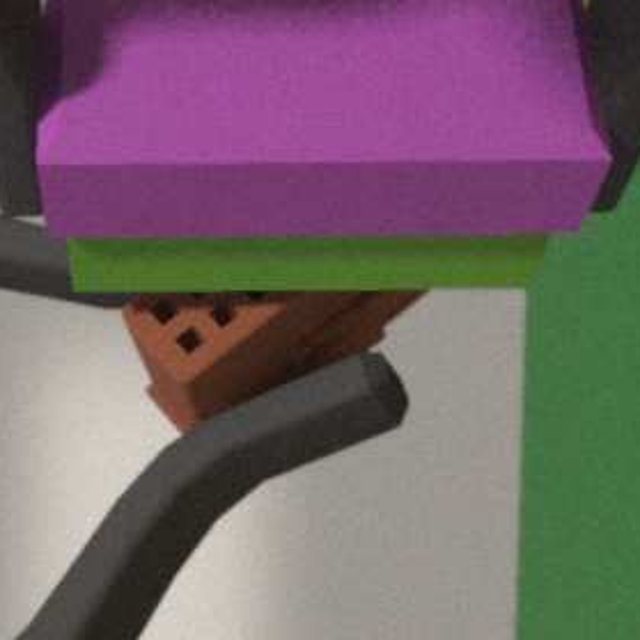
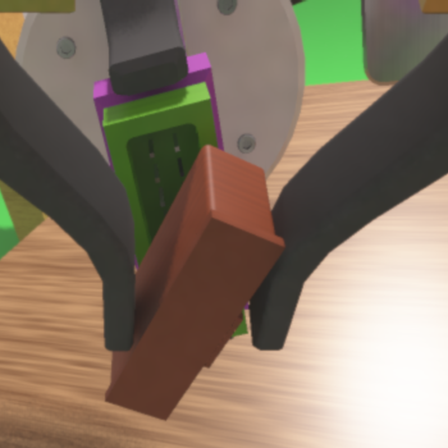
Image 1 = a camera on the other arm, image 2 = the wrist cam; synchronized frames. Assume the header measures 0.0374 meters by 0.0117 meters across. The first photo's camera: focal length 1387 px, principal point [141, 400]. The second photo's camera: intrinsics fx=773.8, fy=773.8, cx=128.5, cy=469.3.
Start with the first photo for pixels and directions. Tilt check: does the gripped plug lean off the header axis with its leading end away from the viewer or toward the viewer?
Toward

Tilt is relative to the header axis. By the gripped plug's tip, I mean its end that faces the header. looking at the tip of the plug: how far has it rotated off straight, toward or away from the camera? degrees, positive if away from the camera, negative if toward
-5.8°

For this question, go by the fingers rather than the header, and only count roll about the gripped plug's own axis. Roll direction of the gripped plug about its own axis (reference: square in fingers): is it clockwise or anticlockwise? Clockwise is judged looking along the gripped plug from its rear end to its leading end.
Clockwise

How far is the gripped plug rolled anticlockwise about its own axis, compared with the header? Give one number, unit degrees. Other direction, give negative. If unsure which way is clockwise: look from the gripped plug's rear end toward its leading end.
-37.0

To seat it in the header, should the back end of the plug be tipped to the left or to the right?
left

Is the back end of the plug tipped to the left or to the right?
right
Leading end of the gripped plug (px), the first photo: [292, 236]
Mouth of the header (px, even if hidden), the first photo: [296, 214]
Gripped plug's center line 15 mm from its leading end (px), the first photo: [303, 302]
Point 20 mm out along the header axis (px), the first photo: [281, 318]
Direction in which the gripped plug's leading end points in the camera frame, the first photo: [-0.18, -0.38, -0.91]
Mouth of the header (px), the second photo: [182, 239]
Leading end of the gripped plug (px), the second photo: [183, 249]
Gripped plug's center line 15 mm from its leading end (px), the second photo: [185, 304]
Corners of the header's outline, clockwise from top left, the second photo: [124, 139], [196, 121], [231, 324], [171, 337]
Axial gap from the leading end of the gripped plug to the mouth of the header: 4.0 mm
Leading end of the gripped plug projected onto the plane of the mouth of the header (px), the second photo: [181, 239]
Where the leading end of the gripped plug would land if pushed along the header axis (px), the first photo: [295, 213]
